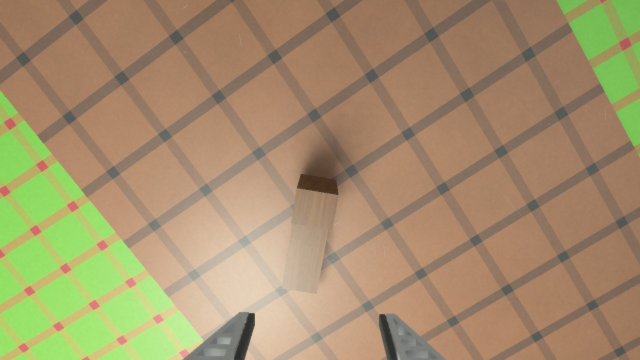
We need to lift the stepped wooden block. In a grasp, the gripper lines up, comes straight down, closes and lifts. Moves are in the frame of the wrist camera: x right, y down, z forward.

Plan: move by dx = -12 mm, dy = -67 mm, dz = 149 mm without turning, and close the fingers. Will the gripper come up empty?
Yes.

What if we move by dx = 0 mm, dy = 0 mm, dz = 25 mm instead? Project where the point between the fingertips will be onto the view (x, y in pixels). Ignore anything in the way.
(316, 299)

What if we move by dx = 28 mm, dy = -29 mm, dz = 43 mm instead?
(375, 228)
